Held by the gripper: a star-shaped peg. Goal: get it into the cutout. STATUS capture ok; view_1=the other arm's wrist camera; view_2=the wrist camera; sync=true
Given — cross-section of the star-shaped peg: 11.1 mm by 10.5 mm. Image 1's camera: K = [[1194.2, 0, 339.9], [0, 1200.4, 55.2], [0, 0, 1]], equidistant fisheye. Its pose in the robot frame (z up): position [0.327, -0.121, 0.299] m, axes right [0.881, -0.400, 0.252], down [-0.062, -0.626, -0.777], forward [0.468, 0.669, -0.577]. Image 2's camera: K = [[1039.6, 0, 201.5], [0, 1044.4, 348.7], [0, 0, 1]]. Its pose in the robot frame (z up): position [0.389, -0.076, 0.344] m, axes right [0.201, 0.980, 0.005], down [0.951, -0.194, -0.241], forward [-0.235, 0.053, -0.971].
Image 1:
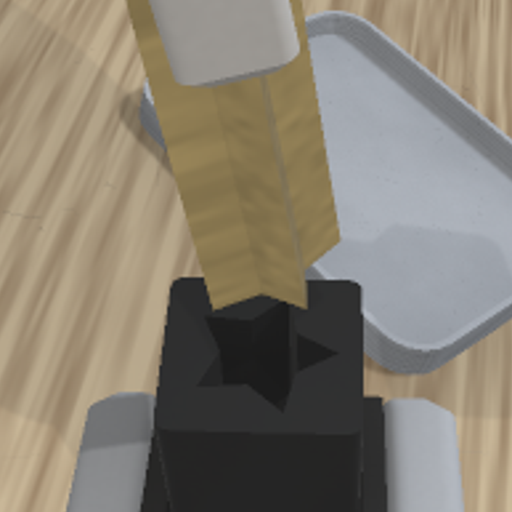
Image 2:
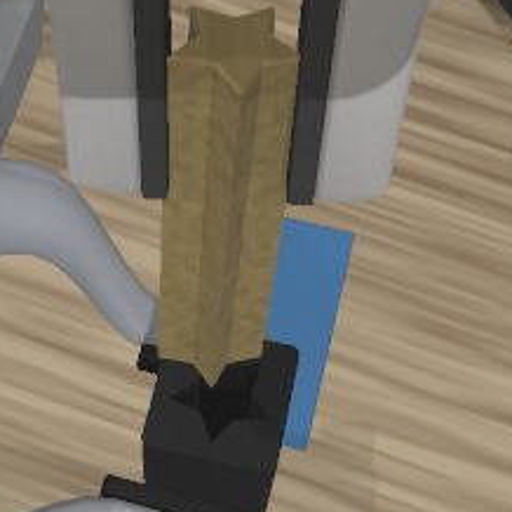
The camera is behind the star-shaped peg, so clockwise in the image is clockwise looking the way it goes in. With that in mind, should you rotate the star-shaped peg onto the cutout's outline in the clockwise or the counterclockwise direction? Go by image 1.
Rotate it in the clockwise direction.

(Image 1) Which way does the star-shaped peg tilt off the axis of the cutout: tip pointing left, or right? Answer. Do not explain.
Right

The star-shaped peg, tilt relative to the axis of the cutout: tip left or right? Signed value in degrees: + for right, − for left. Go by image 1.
7.2

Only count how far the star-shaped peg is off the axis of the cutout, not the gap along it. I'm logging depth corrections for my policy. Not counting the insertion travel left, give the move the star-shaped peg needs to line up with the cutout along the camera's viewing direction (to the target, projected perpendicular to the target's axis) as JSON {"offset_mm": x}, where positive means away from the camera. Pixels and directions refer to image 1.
{"offset_mm": 2.0}

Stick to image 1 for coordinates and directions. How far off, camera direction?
2.0 mm too close to the camera.
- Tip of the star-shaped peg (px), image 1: (266, 263)
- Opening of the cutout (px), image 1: (262, 352)
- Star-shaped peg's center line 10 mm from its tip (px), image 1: (244, 168)
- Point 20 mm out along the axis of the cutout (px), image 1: (253, 183)
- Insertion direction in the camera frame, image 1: [-0.01, 0.78, 0.62]
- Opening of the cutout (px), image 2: (222, 394)
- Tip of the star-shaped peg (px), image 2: (208, 345)
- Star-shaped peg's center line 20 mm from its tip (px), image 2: (220, 221)
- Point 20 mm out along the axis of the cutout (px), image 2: (231, 311)
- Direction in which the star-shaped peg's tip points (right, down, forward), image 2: [-0.05, 0.57, 0.82]
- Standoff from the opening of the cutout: 13.4 mm
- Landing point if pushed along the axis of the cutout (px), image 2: (205, 397)
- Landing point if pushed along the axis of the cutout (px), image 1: (272, 370)
